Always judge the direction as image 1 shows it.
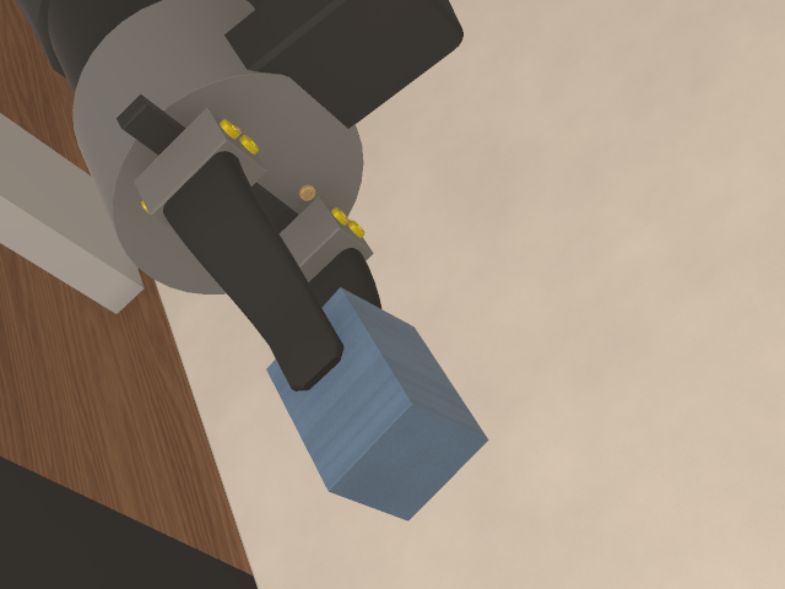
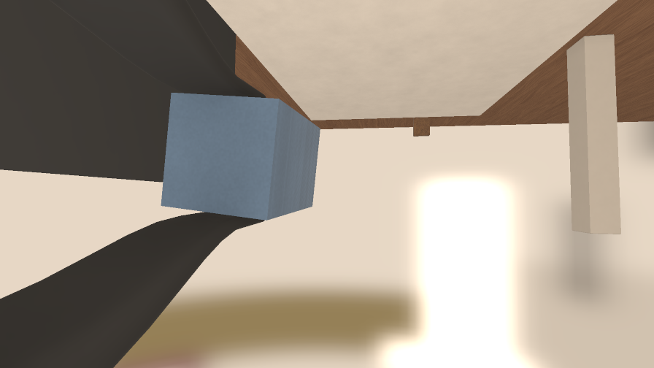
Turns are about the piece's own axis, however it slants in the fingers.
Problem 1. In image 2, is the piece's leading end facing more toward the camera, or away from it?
Away
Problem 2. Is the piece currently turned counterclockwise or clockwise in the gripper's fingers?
Counterclockwise
